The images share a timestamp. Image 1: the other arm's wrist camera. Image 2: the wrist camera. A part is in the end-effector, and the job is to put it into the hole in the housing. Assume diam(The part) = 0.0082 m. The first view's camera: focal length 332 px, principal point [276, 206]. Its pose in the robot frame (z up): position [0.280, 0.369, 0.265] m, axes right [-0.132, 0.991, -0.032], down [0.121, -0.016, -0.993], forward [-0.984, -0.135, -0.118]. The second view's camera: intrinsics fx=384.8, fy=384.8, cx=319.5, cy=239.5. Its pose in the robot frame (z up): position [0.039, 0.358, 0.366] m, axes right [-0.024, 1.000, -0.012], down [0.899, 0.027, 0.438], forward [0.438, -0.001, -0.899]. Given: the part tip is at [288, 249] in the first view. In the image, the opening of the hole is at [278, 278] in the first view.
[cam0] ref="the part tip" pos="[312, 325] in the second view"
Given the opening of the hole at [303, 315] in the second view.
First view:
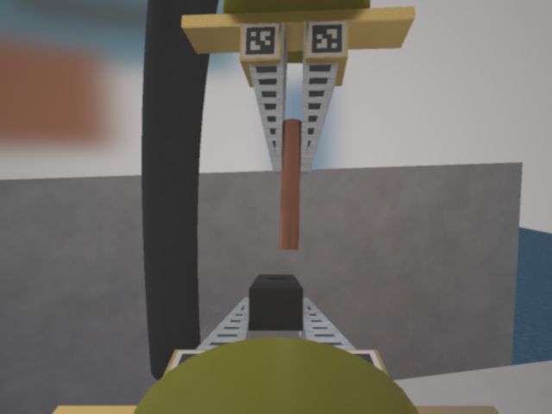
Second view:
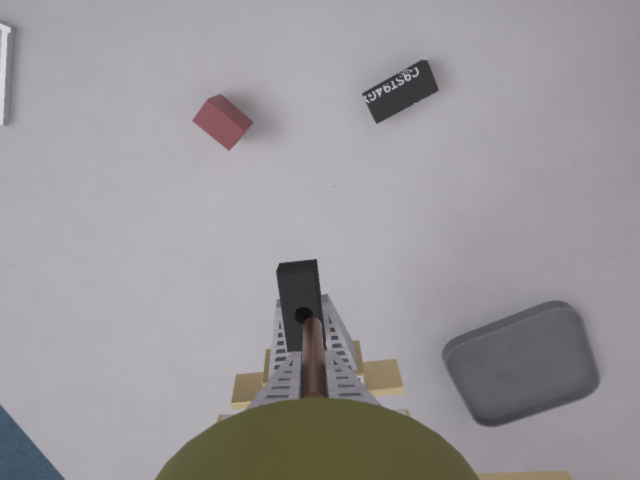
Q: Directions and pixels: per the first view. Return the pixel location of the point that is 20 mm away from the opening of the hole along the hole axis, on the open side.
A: [278, 229]
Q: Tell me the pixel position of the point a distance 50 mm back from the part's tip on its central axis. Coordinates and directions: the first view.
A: [292, 131]
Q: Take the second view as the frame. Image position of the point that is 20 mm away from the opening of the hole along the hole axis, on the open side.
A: [301, 335]
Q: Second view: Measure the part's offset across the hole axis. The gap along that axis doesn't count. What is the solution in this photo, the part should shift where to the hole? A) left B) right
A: A
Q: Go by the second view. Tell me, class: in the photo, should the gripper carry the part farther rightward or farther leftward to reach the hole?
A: It should carry it farther leftward.
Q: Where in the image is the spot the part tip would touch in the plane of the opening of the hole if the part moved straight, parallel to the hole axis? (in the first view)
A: [289, 278]
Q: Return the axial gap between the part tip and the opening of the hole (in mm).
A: 11.8 mm
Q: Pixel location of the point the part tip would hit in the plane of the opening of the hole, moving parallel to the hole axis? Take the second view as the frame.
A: [313, 315]
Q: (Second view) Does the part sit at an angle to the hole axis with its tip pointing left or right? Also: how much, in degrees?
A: Left, 2 degrees
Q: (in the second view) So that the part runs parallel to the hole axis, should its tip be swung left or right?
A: Right
